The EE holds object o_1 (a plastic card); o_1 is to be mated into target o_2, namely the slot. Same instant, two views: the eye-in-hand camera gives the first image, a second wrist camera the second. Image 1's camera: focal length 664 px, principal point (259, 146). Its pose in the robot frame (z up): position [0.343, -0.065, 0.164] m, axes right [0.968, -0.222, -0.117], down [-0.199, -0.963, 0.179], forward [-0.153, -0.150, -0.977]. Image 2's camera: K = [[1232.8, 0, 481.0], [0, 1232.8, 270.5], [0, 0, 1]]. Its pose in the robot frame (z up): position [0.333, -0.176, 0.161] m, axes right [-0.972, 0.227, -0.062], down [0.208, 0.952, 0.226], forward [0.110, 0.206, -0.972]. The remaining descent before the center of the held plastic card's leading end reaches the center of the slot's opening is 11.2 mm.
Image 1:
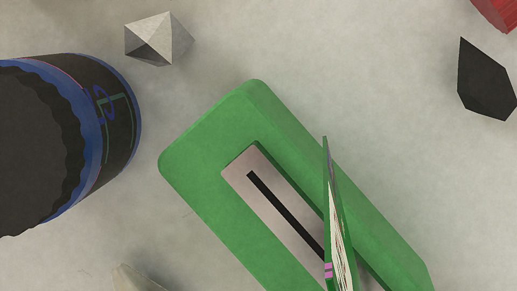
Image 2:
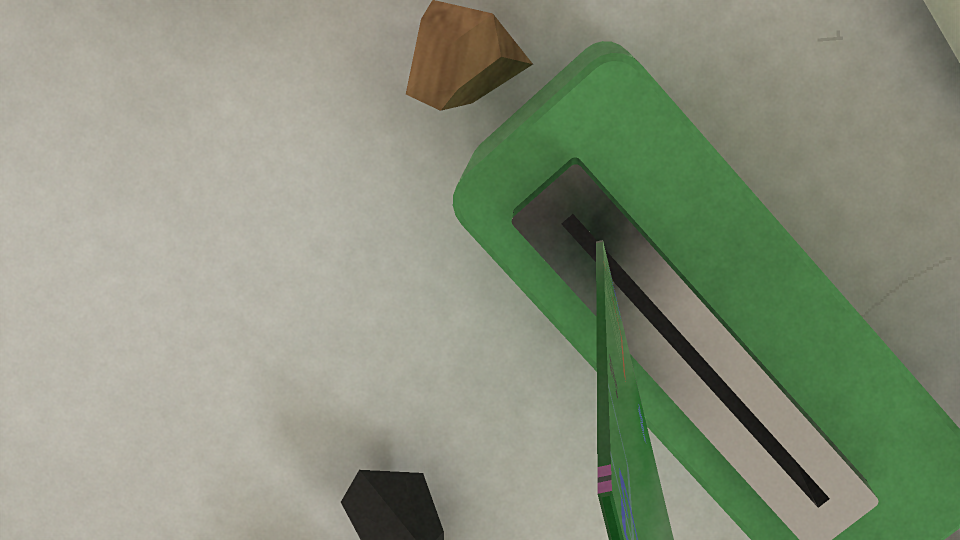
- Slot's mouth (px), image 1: (318, 249)
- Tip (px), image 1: (349, 240)
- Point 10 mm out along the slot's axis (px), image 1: (316, 262)
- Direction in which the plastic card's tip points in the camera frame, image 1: [0.09, -0.20, 0.98]
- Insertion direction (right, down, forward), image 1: [0.12, -0.18, 0.98]
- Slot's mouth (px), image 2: (698, 363)
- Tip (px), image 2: (645, 435)
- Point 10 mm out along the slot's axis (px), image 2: (706, 386)
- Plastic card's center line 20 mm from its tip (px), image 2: (652, 492)
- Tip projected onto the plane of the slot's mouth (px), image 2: (640, 407)
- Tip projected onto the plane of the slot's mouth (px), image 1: (348, 227)

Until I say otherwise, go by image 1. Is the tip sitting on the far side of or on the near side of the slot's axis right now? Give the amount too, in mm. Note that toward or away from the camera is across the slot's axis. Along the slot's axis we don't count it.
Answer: 6.6 mm to the near side

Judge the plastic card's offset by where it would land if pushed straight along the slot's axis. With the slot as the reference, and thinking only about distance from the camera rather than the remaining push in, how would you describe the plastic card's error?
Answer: Closer to the camera than the target

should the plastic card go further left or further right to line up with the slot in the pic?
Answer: further left

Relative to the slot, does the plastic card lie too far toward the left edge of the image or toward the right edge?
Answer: It lies too far toward the right edge.

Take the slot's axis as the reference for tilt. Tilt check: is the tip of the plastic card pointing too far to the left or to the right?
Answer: left

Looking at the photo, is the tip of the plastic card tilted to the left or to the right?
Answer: To the left.

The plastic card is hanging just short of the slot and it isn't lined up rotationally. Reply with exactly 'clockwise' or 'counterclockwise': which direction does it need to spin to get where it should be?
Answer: counterclockwise

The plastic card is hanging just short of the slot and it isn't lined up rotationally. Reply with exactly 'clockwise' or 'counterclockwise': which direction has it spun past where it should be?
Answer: clockwise

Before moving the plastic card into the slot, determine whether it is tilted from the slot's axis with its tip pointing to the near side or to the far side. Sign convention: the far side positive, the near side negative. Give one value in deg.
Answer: -1.3

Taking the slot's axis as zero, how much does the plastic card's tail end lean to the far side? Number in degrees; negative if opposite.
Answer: +1.3

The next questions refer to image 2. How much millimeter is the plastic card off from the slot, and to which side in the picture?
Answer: 9.4 mm to the left

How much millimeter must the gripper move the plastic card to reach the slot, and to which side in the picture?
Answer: 9.4 mm to the right
